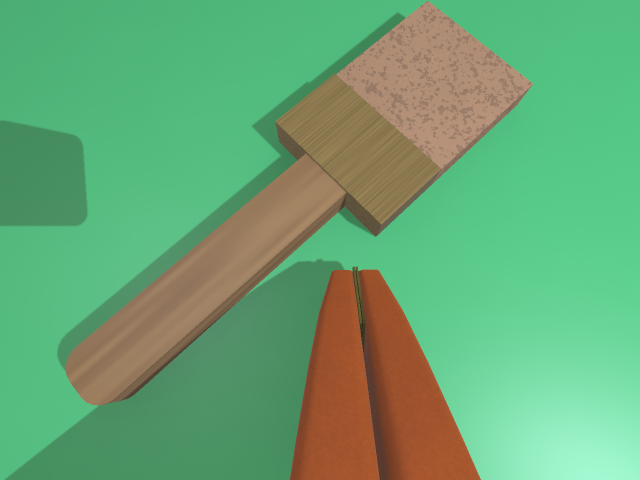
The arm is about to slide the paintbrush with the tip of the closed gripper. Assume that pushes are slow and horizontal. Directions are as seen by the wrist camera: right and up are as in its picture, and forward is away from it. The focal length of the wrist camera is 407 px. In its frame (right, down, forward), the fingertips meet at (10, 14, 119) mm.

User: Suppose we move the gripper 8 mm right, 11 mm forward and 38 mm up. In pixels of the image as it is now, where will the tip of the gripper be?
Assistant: (376, 161)

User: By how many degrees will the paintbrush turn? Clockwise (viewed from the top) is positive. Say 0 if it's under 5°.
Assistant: -13

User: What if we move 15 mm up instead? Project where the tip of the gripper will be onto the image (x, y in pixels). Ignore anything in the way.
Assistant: (354, 235)
